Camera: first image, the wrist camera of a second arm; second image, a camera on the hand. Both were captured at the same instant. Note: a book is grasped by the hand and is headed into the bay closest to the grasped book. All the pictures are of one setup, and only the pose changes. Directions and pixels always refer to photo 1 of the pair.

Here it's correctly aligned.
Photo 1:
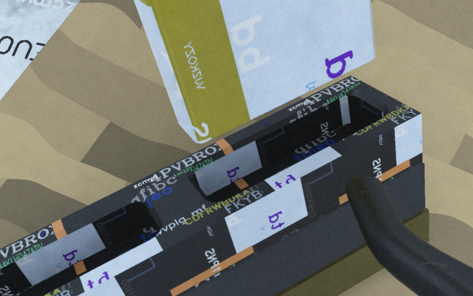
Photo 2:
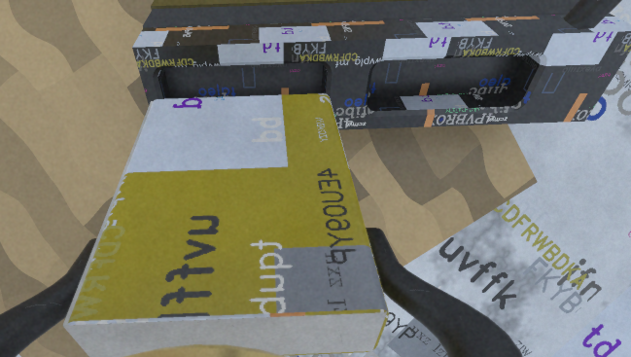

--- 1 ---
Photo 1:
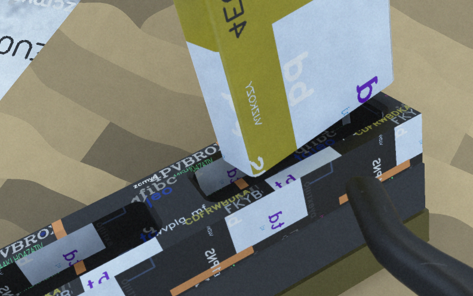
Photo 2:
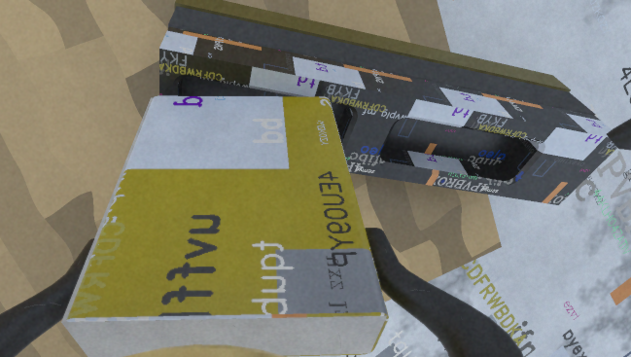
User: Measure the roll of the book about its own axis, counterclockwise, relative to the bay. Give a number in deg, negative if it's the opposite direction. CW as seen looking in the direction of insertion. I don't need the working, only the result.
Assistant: 11
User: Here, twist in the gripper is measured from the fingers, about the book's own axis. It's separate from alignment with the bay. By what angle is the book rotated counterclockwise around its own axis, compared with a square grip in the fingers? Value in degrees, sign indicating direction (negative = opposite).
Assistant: -2
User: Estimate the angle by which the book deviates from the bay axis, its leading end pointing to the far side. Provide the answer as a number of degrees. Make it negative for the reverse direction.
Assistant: 0
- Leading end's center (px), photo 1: [310, 118]
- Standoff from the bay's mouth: 6.3 mm

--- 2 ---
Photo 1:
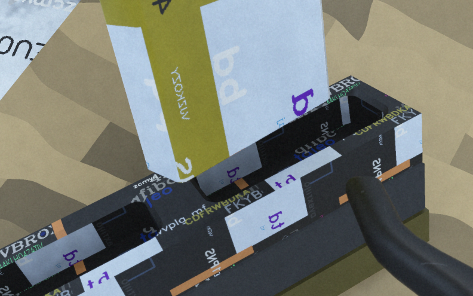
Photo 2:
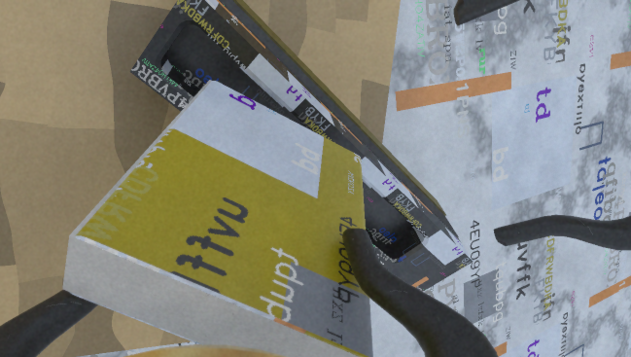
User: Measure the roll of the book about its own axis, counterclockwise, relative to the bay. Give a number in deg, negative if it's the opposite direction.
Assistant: 18
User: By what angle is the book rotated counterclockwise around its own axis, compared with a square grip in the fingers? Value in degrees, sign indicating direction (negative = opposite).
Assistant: -27
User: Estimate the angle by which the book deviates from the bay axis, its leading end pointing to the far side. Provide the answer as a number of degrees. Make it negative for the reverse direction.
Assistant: -9
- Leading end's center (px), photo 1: [243, 131]
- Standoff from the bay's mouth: 16.9 mm

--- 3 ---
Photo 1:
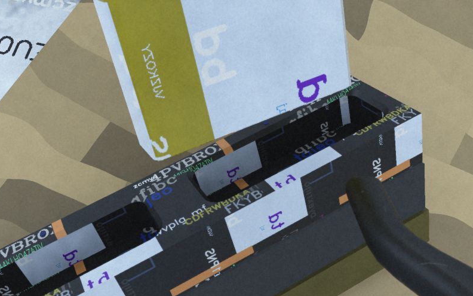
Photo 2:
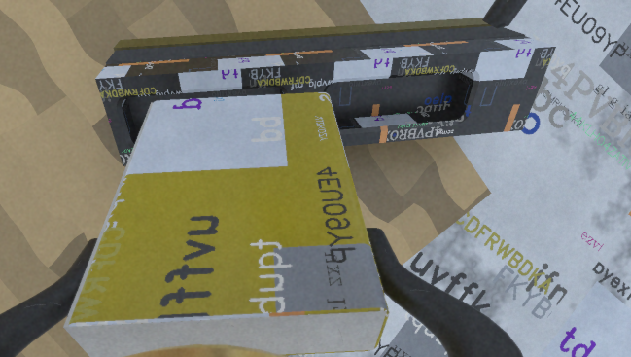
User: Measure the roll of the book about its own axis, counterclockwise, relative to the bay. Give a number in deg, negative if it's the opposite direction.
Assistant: 1
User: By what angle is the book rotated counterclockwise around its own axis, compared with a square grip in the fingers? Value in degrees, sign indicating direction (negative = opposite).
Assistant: 1
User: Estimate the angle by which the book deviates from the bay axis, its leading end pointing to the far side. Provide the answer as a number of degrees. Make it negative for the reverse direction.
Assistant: -10
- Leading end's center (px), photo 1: [246, 114]
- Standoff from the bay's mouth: 25.7 mm

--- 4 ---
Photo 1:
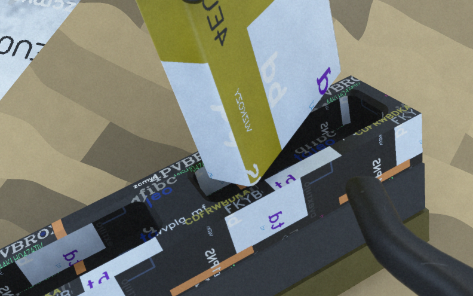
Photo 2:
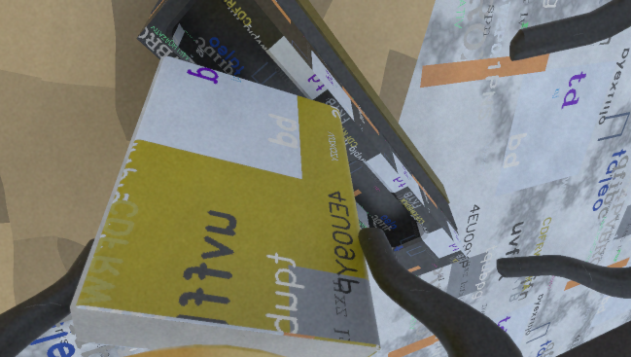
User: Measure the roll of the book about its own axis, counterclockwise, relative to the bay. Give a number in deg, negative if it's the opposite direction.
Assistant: 30
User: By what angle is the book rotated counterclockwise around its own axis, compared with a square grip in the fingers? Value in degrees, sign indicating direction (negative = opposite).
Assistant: -19
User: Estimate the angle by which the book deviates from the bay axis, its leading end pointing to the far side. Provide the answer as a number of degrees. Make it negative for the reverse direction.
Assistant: 1
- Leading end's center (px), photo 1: [278, 120]
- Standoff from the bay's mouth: 8.2 mm

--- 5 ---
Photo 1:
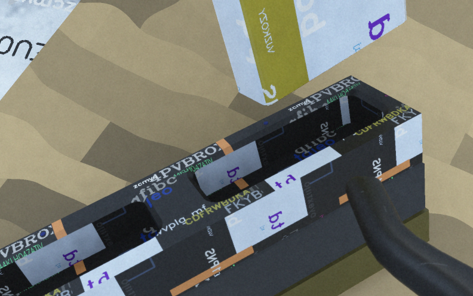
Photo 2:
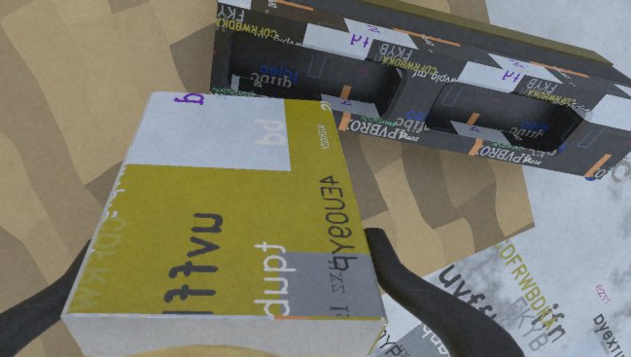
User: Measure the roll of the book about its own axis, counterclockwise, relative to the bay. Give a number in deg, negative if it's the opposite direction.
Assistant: 8
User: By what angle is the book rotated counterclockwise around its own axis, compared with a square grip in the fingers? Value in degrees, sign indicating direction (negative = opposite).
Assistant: -6
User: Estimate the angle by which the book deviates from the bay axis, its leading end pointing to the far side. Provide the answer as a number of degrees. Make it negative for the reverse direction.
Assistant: 1
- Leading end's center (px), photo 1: [323, 55]
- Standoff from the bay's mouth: 19.7 mm
